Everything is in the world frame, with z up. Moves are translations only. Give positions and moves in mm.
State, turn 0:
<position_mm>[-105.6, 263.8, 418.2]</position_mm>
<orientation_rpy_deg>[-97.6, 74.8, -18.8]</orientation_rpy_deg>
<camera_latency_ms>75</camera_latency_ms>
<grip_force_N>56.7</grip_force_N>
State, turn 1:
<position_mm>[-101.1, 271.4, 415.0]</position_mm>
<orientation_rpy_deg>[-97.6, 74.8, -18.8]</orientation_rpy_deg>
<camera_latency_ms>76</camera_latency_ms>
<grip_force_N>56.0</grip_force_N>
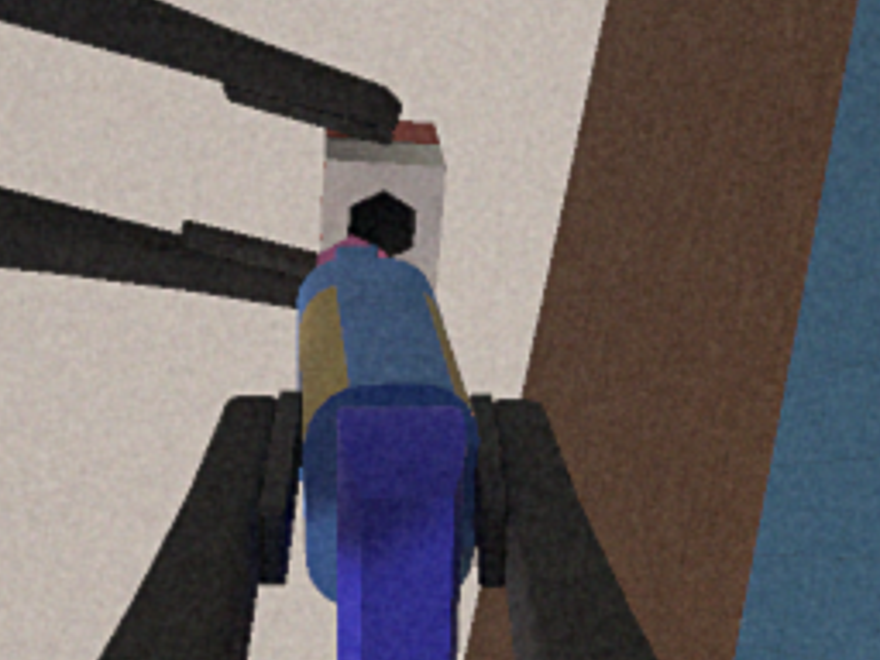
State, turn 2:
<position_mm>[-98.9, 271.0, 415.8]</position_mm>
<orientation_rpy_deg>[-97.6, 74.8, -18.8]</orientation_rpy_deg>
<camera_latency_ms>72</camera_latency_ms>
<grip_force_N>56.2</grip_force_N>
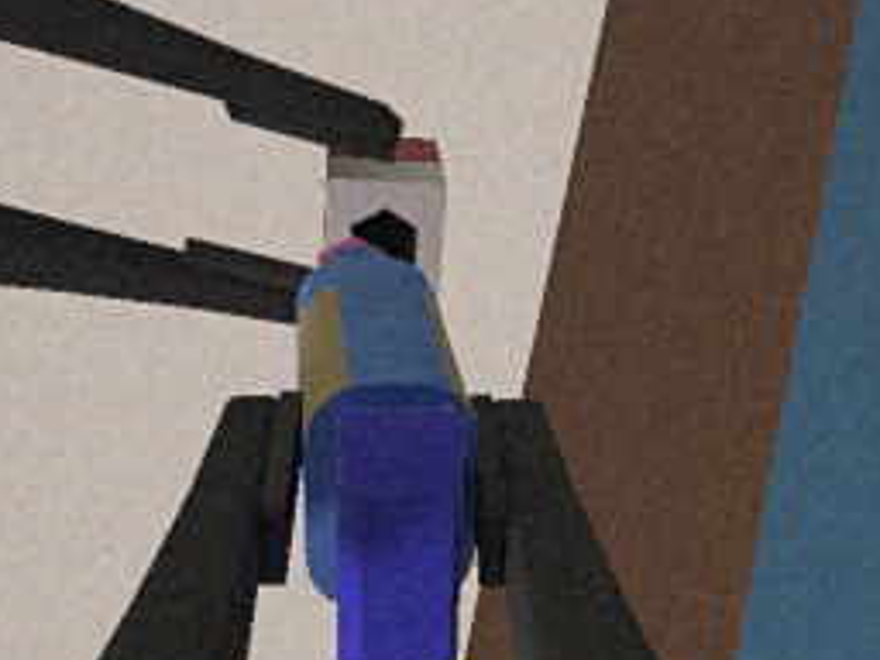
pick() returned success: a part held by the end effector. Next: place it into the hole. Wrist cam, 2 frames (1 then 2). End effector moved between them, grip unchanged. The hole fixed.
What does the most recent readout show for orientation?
[-97.6, 74.8, -18.8]
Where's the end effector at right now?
[-98.9, 271.0, 415.8]
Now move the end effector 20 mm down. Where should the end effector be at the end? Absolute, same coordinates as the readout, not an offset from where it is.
[-98.9, 271.0, 395.8]
